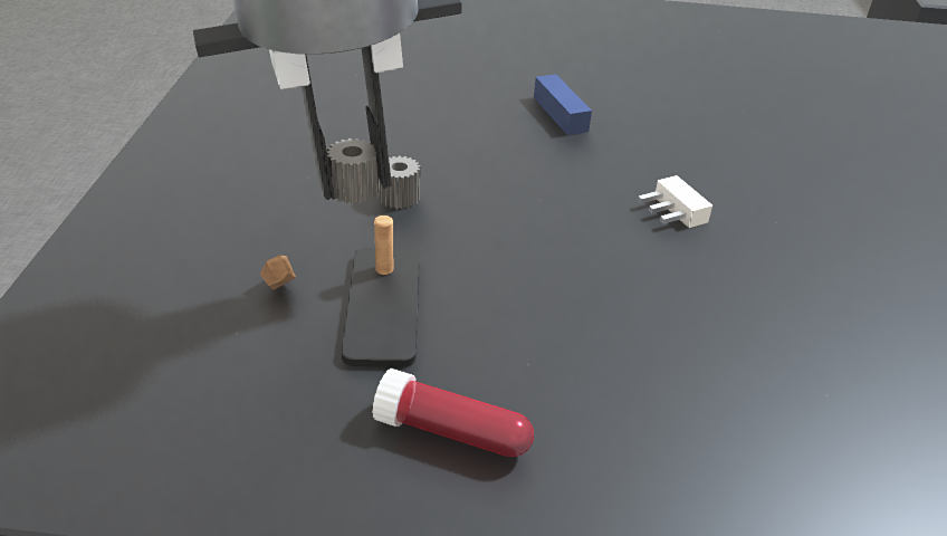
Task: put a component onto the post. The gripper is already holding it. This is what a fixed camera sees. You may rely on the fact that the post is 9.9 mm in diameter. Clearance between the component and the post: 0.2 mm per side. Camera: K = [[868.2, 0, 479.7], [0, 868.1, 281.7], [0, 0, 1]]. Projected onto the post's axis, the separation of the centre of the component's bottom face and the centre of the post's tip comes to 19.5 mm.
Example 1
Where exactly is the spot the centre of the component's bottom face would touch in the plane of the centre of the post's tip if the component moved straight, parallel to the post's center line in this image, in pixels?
(355, 221)
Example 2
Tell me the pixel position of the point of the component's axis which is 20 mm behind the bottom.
(352, 156)
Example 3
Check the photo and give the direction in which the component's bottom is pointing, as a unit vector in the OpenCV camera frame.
[-0.05, 0.77, 0.63]
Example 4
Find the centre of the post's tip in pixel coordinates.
(383, 219)
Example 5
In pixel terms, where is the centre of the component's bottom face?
(354, 190)
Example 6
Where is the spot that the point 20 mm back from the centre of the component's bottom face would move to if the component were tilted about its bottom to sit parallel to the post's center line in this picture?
(352, 156)
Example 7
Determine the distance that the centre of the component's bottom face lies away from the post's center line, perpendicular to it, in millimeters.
14.8 mm
